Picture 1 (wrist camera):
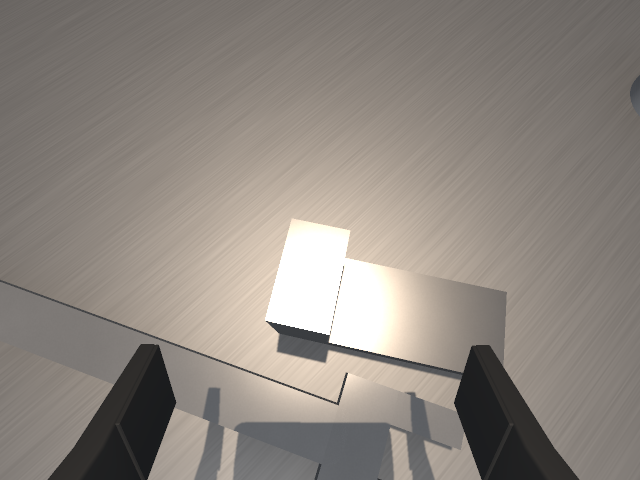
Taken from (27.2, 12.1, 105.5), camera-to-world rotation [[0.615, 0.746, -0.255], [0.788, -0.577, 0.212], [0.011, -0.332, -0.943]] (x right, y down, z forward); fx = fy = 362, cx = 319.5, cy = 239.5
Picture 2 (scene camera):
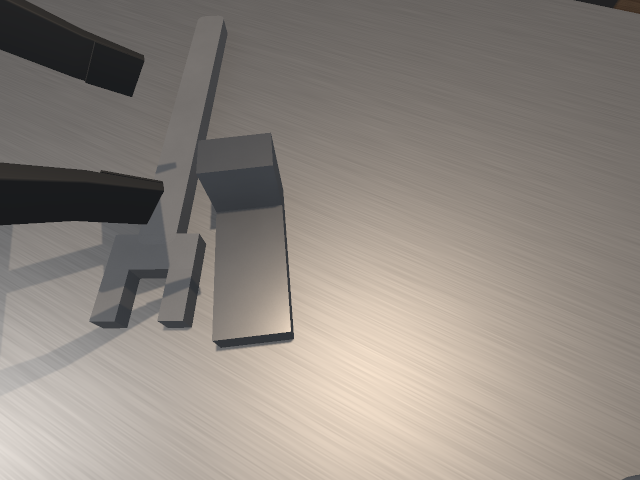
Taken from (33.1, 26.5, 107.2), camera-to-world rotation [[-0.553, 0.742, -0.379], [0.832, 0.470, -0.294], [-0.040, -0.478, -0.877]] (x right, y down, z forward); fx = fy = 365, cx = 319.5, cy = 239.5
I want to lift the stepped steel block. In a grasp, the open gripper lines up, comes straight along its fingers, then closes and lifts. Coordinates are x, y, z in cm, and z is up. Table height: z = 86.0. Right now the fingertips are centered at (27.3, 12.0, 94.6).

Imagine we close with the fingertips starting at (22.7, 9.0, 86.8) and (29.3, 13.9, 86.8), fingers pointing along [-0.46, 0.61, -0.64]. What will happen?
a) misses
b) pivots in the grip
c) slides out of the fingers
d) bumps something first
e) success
d
